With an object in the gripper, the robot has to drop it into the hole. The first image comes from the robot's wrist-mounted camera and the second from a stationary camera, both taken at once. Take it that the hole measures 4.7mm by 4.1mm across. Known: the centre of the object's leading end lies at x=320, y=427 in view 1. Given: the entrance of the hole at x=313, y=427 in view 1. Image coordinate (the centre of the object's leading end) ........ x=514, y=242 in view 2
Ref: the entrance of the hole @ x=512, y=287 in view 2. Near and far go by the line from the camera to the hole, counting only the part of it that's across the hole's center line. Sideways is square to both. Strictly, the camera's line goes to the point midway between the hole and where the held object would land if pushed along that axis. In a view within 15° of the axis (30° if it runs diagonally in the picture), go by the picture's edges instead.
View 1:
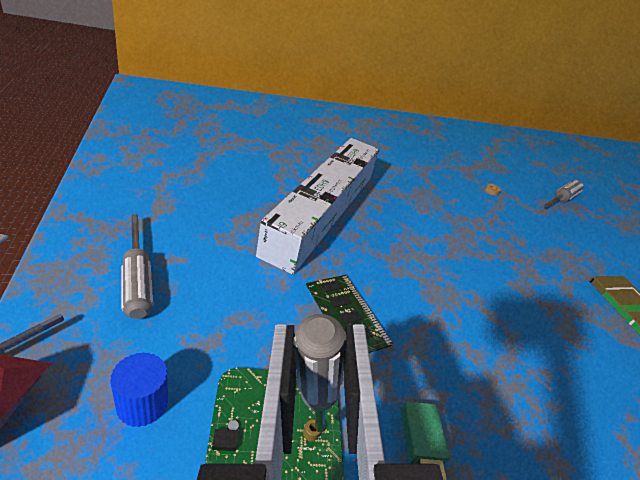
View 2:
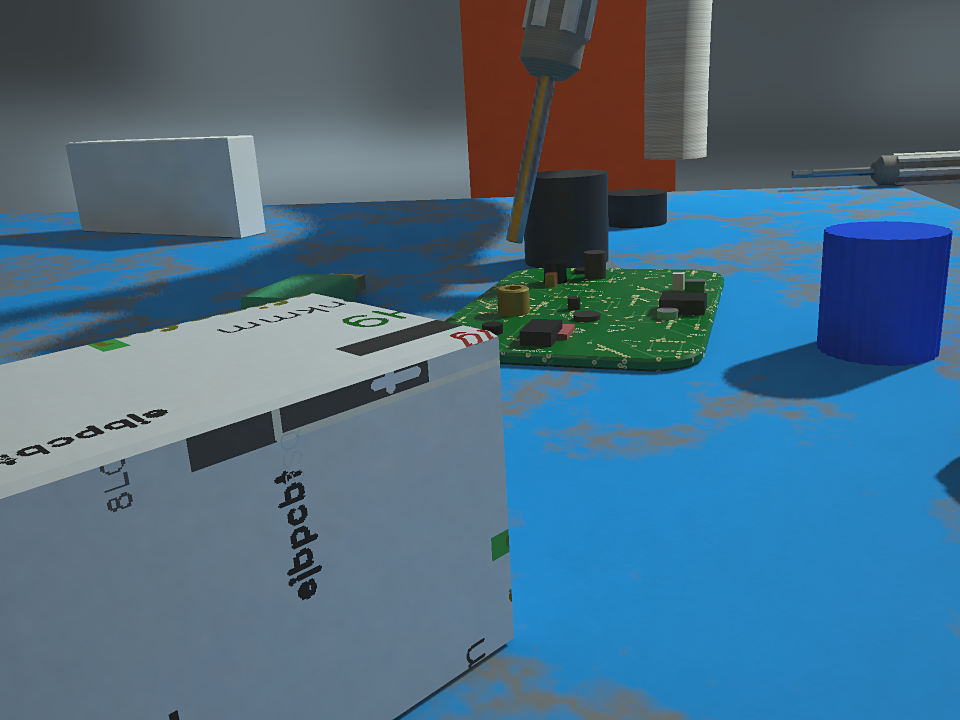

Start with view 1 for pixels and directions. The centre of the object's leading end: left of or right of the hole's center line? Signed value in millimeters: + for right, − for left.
3

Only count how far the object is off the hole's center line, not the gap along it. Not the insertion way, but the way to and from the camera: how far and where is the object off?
5 mm too close to the camera

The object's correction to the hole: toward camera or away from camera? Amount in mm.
Away from camera, 5 mm.

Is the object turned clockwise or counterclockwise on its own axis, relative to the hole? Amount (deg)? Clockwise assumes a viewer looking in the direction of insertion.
1.2 deg clockwise

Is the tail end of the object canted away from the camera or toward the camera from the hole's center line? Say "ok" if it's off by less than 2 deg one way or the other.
Toward

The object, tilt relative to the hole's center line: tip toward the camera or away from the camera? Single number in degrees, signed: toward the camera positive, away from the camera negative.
-13.1

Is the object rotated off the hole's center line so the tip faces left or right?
Right

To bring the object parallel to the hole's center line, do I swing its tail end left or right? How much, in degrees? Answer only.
7.2 deg right
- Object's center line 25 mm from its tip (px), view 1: x=320, y=408
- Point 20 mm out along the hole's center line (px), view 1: x=322, y=405
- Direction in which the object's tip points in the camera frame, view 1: [0.00, 0.66, 0.75]
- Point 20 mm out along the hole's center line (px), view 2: x=509, y=207
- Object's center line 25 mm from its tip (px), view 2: x=534, y=141
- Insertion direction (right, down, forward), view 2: [0.05, 0.95, 0.29]
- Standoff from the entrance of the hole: 11 mm
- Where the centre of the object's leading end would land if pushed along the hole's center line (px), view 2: x=515, y=283
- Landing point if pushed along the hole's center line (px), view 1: x=315, y=438
